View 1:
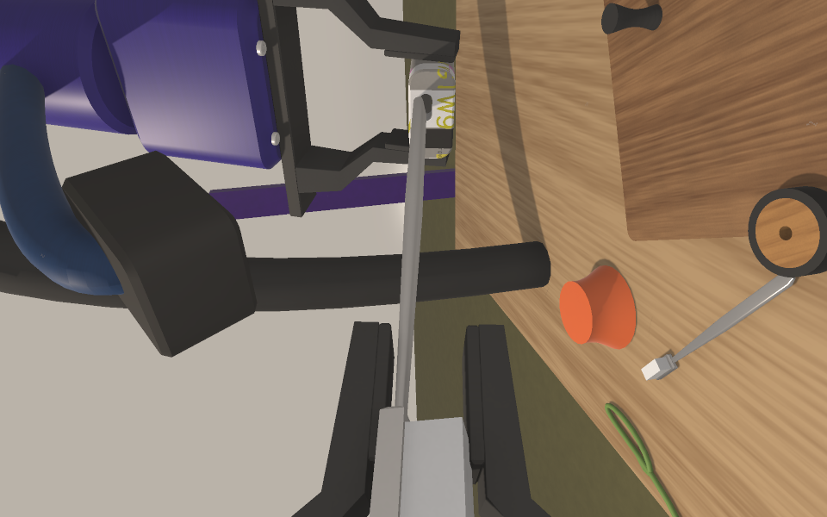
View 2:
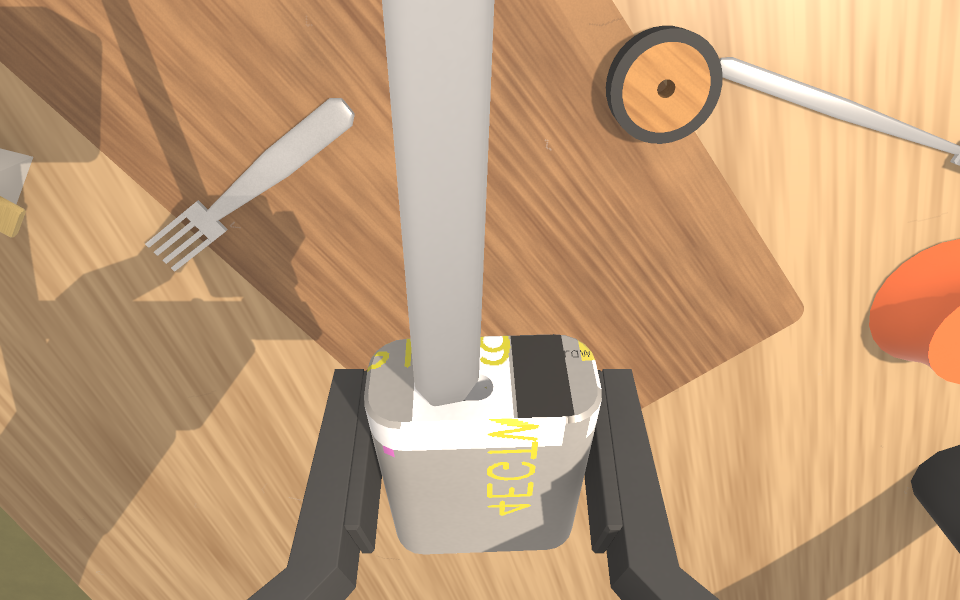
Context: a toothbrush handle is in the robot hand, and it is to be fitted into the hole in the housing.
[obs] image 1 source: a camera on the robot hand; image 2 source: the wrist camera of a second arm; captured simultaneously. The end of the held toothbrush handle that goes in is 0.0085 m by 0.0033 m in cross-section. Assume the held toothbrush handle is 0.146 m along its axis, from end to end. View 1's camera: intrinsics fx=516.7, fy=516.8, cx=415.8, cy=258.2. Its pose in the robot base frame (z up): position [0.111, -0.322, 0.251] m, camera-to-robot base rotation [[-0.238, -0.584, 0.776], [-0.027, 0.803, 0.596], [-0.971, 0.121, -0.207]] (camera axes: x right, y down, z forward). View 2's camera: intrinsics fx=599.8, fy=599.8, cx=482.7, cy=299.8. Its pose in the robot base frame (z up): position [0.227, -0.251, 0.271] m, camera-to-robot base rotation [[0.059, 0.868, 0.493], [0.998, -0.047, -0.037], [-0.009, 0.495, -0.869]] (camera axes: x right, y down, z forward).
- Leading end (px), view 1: (420, 103)
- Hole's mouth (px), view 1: (425, 107)
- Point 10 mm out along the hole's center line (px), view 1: (425, 120)
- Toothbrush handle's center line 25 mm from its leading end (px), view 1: (418, 139)
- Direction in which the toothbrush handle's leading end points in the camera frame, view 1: [0.03, -0.66, 0.75]
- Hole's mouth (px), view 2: (458, 387)
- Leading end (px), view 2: (447, 398)
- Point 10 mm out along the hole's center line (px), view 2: (455, 339)
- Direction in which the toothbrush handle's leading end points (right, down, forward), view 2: [-0.03, 0.70, 0.71]
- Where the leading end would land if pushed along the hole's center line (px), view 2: (447, 399)
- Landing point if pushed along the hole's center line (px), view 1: (420, 103)

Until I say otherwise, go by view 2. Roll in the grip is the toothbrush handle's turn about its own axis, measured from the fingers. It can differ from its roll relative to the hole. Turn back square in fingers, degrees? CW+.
+12°

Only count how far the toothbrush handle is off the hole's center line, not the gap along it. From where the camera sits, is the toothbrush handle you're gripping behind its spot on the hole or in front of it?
In front

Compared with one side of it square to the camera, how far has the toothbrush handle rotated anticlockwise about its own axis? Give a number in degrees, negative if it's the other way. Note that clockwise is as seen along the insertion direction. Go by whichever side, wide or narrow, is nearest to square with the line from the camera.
11

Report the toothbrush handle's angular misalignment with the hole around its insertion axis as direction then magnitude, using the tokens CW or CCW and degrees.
CCW 12

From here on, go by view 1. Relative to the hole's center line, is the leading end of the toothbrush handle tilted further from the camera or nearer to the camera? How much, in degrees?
2° nearer

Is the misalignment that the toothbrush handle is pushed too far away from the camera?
No

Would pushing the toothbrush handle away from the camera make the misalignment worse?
No
